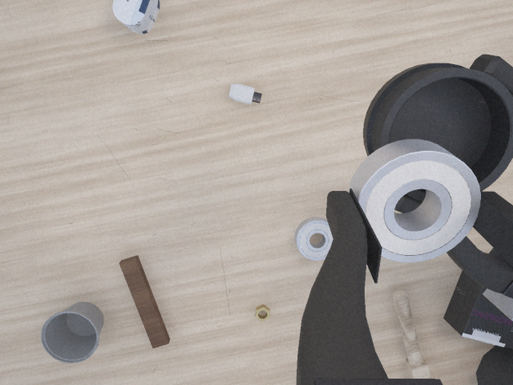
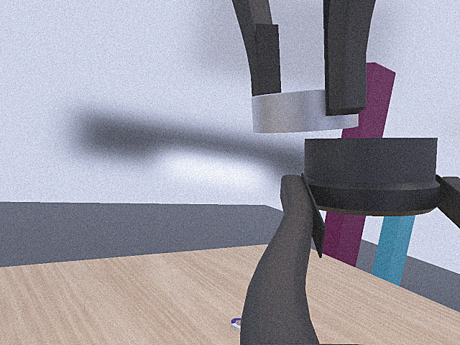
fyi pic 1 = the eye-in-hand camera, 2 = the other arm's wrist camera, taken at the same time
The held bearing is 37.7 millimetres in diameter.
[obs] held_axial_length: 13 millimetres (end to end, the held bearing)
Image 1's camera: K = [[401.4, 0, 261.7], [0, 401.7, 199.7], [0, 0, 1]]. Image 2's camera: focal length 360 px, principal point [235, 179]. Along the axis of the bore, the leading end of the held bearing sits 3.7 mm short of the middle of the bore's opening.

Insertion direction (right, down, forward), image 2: [0.01, 0.99, 0.10]
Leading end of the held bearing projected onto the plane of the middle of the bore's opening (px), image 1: [401, 190]
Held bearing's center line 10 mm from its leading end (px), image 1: [414, 206]

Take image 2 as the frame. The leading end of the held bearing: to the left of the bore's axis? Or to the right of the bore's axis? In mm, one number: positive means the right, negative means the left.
-22.2
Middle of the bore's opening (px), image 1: [449, 139]

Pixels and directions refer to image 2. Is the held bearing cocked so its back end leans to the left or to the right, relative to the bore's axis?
Left

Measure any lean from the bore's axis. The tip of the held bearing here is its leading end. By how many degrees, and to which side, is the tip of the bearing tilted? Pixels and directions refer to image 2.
2° to the right
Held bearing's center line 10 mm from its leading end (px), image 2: [303, 101]
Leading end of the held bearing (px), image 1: [404, 194]
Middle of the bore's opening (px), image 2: [367, 138]
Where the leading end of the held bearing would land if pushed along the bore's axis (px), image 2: [304, 138]

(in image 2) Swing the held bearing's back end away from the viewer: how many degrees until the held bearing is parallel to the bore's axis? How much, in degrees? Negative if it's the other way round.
5

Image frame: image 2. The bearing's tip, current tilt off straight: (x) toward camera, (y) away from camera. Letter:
y
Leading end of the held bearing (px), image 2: [304, 128]

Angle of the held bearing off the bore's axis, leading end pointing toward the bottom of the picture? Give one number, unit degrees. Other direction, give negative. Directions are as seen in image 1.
-5

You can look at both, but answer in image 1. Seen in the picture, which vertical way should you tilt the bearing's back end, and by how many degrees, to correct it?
Up, 5°

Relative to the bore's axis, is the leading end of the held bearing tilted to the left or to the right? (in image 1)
Left
